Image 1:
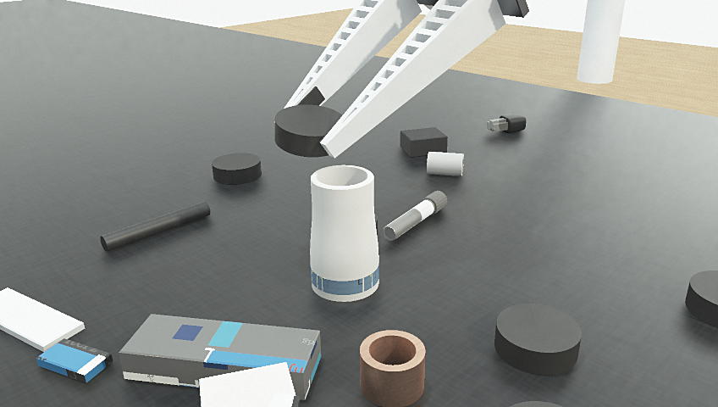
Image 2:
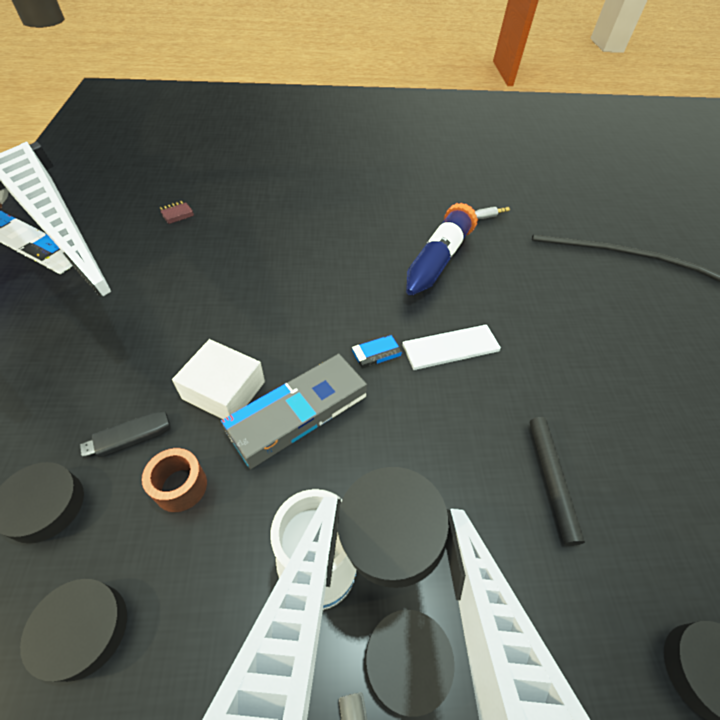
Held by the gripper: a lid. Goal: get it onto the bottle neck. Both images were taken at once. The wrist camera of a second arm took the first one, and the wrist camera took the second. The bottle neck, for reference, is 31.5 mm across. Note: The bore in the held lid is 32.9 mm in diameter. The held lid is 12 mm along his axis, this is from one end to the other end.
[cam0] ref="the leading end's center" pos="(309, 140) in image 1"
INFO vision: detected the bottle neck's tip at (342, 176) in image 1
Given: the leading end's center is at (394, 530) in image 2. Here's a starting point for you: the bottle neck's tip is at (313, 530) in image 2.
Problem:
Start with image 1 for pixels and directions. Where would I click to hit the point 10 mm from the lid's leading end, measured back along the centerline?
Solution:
(310, 123)

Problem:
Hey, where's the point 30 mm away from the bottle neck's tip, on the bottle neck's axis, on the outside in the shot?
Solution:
(340, 117)

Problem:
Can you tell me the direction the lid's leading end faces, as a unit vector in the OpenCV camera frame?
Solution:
[-0.09, 0.83, 0.54]

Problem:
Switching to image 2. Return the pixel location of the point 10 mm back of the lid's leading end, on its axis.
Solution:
(392, 520)

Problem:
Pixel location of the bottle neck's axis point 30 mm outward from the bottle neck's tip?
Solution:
(310, 502)

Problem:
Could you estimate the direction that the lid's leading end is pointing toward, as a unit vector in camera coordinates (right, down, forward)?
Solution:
[0.13, 0.61, 0.78]

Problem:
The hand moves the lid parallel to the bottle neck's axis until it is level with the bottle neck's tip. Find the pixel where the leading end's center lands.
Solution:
(391, 538)

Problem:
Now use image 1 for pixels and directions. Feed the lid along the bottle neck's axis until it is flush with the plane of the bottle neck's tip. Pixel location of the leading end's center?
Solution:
(310, 160)

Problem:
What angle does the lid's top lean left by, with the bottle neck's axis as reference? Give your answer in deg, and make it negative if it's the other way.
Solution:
-6

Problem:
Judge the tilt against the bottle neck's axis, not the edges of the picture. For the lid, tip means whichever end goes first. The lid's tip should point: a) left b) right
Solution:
b

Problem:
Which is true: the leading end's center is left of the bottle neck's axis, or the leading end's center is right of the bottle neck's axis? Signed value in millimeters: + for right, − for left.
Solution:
-16

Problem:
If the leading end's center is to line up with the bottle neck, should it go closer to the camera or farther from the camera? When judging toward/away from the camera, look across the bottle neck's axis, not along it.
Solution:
Closer

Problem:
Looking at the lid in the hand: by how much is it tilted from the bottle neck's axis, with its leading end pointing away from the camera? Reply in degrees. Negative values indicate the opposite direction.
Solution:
+9

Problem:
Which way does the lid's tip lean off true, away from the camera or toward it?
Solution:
Away
